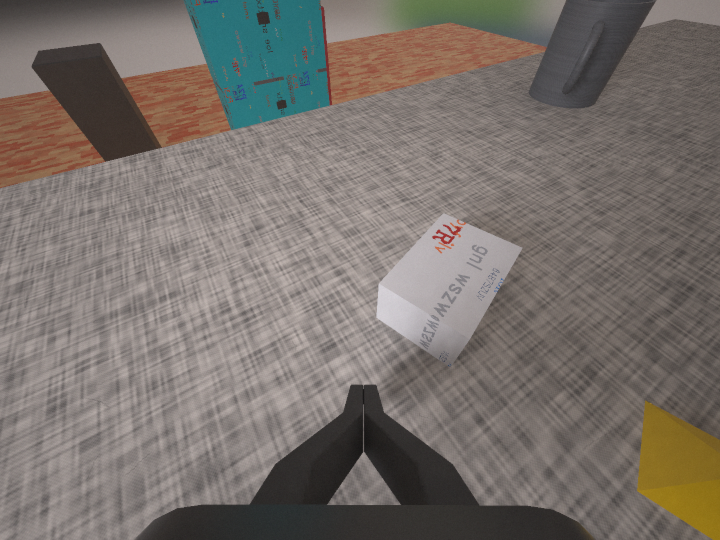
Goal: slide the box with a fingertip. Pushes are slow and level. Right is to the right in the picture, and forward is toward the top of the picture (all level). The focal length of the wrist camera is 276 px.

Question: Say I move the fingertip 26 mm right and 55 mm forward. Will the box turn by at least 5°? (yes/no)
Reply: yes

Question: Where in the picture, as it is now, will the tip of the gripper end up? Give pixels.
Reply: (405, 303)

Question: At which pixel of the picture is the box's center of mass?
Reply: (446, 284)

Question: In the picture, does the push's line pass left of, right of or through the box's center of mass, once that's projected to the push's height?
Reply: Left of it
